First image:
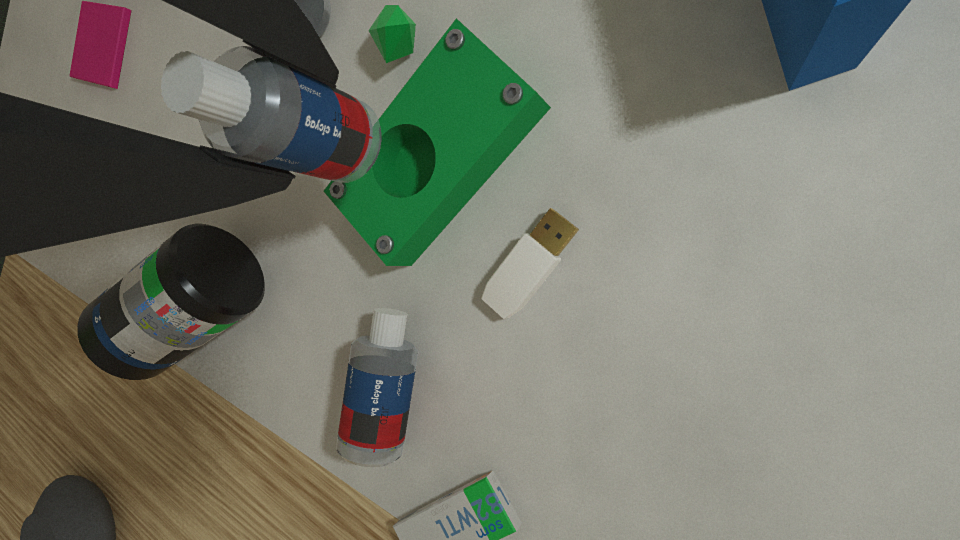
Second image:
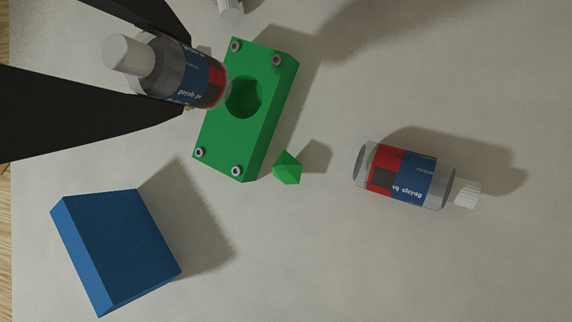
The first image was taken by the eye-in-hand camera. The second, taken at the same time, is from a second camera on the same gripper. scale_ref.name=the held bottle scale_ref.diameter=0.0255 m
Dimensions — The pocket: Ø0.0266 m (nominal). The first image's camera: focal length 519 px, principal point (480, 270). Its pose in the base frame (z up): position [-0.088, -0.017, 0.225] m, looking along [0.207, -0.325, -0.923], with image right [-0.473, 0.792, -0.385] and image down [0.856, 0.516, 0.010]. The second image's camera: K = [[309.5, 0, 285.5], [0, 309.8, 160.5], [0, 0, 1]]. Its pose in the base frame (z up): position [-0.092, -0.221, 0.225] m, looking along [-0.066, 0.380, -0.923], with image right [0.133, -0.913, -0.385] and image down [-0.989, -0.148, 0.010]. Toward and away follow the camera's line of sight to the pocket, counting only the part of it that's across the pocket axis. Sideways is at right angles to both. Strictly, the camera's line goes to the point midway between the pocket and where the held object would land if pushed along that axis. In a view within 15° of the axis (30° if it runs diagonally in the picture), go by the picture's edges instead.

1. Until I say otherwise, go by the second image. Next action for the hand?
It's lined up and straight, so slide it straight in.
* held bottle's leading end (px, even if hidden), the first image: (349, 142)
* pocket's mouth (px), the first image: (403, 160)
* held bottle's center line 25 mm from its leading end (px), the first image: (291, 121)
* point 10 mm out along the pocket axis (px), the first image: (387, 155)
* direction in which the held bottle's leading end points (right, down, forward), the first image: [0.38, -0.01, 0.92]
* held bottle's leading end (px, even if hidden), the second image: (213, 86)
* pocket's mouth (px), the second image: (243, 96)
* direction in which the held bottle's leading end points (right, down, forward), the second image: [0.39, -0.01, 0.92]
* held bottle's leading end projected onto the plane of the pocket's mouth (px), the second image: (243, 96)
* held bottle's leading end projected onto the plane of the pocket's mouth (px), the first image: (402, 160)
